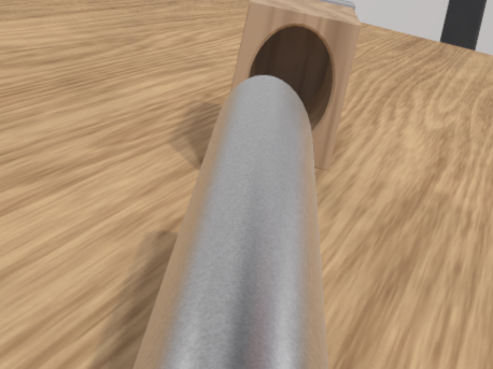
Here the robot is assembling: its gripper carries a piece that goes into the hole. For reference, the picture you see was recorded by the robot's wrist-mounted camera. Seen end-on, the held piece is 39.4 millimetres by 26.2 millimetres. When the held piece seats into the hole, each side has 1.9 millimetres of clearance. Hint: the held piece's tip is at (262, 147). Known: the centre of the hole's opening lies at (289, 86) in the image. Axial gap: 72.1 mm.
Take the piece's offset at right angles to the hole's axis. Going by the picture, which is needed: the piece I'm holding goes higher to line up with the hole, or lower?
higher
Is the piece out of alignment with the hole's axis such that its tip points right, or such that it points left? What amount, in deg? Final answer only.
left, 1 degree
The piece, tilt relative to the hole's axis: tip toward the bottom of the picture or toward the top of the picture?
up
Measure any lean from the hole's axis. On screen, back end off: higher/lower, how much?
Lower, 3°
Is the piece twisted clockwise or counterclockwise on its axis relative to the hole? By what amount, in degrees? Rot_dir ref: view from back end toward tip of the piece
counterclockwise, 11 degrees
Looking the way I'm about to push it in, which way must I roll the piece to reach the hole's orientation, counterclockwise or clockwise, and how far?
Clockwise, 11°.
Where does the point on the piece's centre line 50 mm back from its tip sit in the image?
(252, 230)
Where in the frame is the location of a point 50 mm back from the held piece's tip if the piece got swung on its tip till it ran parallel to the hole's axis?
(247, 219)
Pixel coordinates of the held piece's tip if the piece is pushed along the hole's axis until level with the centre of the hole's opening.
(275, 89)
